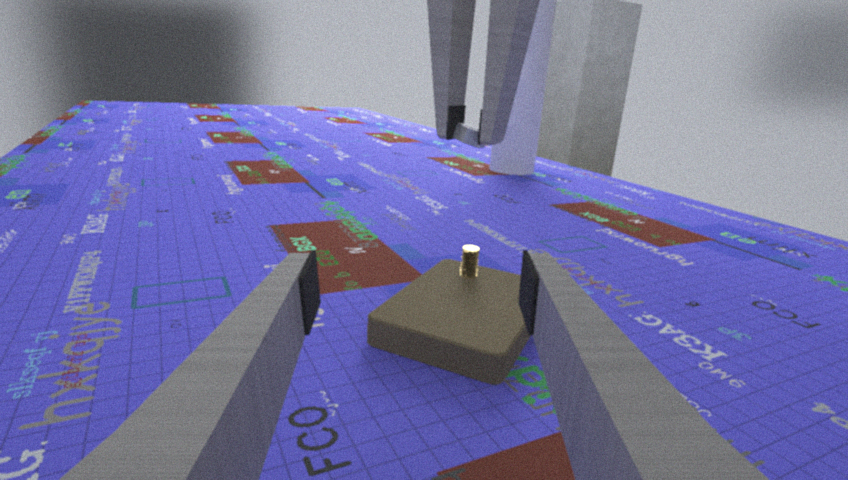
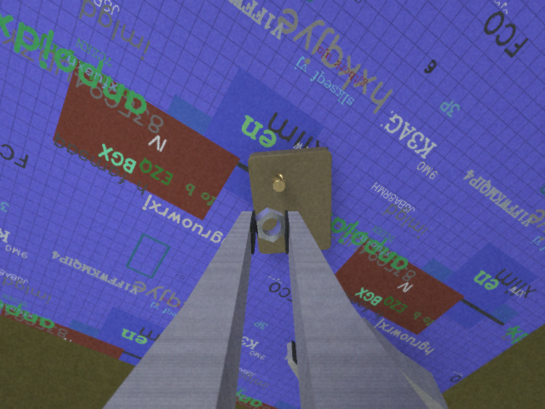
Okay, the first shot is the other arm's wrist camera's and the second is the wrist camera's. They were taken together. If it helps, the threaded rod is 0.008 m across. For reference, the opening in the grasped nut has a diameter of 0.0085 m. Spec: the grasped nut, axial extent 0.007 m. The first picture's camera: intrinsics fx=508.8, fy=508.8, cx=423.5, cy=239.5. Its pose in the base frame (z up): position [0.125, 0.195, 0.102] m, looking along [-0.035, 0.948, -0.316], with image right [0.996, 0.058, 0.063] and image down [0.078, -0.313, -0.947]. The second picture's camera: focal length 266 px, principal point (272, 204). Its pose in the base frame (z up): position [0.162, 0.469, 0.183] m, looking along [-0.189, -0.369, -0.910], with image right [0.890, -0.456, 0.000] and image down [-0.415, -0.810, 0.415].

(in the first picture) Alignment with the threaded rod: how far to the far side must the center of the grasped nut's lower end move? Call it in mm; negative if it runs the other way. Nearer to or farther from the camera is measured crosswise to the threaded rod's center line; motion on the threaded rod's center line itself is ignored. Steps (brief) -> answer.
The first picture: leading end at (468, 143), threaded rod at (471, 248)
The second picture: leading end at (268, 221), threaded rod at (279, 186)
Let g be the gap along the axis, d the offset away from the first picture's camera, and s the offset to the right in the first picture
s ≈ -5.6 mm
In the first picture it looks 44.7 mm out along the axis: 0.95 g + 0.32 d = 44.7
In the second picture it looks 16.2 mm out along the axis: 0.35 g - 0.88 d - 0.33 s = 16.2
Solving: g = 46.3 mm, d = 2.1 mm
=> -2.1
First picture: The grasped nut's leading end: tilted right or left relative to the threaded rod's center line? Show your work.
Leading end at (468, 143)
10 mm back along its center line: (476, 121)
If it were straight, that would be at (470, 119)
The difference has a component of 6.2 px right
At about 2.36 px/mm, that's 6.2 / 2.36 = 2.6 mm
Its tail end leans asin(2.6 / 10) = 15° that way, so its leading end points left
=> Left
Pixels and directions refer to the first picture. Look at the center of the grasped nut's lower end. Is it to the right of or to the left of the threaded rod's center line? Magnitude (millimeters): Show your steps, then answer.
Leading end at (468, 143), threaded rod at (471, 248)
Gap along the axis ≈ 46.5 mm
Pushed straight on, it lands at (459, 245)
Its miss has a component of 12.2 px left
Scale that way ≈ 2.19 px/mm
Offset = 12.2 / 2.19 = 5.6 mm
=> Left, 5.6 mm
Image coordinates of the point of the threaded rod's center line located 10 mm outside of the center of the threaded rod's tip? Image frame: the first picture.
(473, 227)
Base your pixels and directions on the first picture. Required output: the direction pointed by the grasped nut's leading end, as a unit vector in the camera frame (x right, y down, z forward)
[-0.32, 0.90, 0.30]
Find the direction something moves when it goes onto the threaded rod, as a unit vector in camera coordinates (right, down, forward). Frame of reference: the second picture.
[0.00, -0.41, 0.91]
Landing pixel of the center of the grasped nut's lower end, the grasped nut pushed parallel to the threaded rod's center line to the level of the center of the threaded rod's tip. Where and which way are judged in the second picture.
(269, 186)
